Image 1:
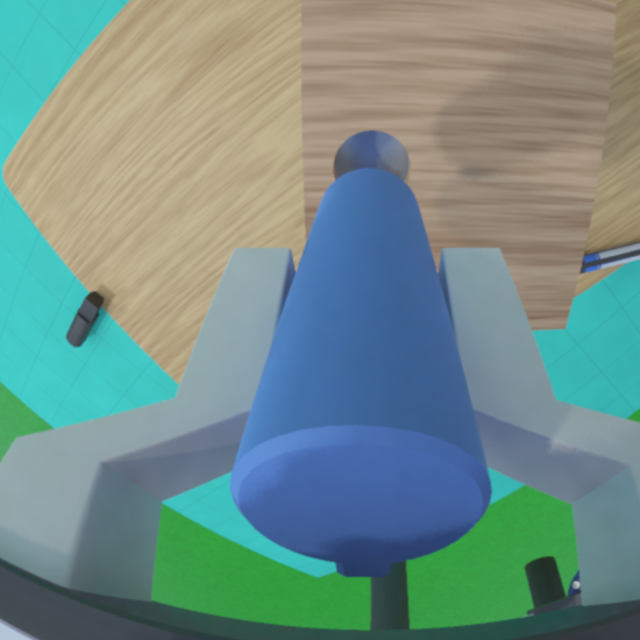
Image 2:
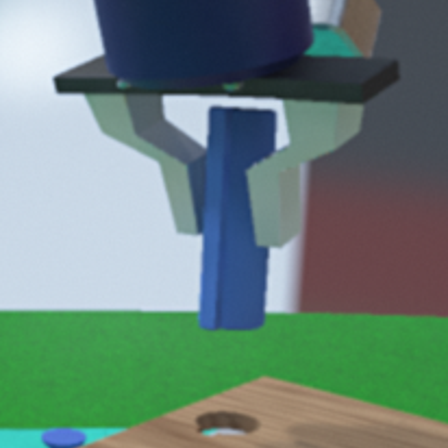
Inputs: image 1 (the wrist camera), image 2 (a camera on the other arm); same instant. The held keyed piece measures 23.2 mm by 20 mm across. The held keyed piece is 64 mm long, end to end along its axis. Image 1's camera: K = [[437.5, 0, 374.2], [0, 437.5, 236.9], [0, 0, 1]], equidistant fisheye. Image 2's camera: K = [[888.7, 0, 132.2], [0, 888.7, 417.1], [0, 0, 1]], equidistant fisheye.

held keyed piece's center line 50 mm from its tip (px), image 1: [363, 392]
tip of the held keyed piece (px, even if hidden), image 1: [369, 215]
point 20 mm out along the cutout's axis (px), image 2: [232, 360]
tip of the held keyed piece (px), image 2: [231, 323]
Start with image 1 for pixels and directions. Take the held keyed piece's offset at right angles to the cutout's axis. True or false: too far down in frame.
True
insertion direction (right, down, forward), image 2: [-0.03, 0.94, 0.34]
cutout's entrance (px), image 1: [372, 168]
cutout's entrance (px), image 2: [228, 422]
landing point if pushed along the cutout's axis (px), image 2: [224, 423]
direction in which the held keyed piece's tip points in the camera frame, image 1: [0.00, -0.39, 0.92]
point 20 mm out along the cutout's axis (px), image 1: [371, 190]
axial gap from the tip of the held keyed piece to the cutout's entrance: 32 mm
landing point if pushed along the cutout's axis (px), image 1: [370, 174]
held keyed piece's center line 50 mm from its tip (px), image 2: [240, 156]
